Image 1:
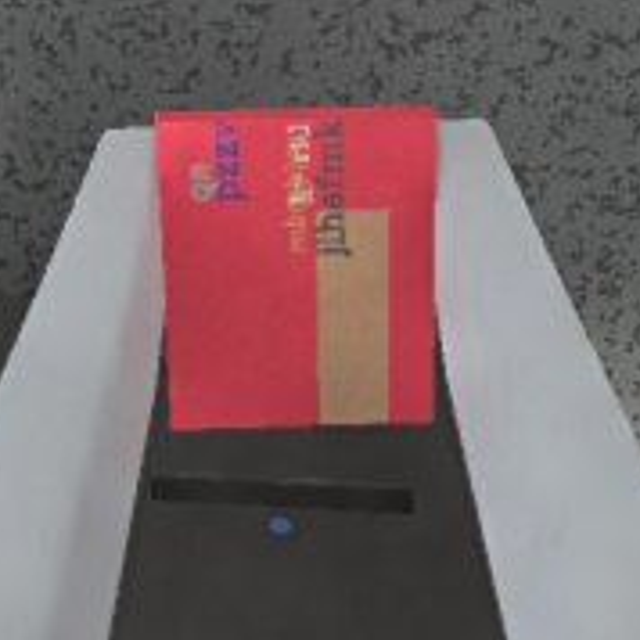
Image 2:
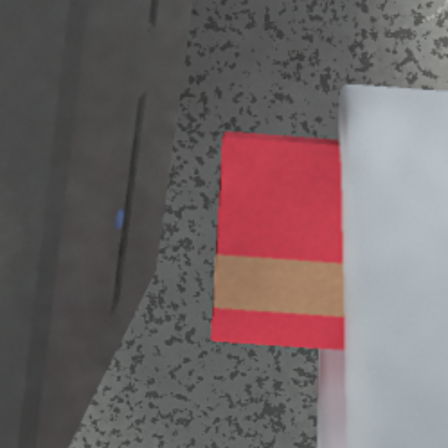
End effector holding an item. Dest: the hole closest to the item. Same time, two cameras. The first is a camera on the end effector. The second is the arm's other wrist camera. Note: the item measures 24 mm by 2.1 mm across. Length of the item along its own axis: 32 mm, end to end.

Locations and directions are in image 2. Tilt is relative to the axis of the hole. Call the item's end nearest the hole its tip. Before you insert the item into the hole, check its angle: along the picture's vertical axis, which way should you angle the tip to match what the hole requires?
Up
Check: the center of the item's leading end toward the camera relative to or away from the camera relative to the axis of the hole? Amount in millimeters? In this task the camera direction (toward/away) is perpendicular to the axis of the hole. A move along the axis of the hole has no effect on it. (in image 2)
1.7 mm toward
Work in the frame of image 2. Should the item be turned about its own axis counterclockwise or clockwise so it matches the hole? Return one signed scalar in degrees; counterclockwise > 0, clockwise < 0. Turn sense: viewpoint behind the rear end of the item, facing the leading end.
-1.7
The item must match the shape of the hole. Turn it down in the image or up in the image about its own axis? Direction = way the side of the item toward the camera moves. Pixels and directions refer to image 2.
Up
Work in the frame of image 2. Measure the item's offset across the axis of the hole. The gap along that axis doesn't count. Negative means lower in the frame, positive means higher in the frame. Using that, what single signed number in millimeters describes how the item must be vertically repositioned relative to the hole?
+2.2 mm
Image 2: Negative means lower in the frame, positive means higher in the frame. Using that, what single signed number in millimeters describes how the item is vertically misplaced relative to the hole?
-2.2 mm
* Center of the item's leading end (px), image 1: (302, 419)
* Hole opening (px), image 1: (281, 491)
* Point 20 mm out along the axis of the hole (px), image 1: (294, 319)
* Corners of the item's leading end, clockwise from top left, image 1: (173, 415), (431, 407), (433, 422), (171, 431)
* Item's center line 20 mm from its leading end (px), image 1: (298, 233)
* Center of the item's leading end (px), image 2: (217, 237)
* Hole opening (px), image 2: (128, 203)
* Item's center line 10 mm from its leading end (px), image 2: (306, 243)
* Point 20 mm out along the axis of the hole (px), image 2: (301, 230)
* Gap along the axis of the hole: 10.8 mm
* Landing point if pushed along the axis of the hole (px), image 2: (121, 222)
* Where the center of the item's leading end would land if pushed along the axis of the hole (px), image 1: (295, 511)
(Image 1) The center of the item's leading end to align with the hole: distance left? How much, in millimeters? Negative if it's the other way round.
1.4
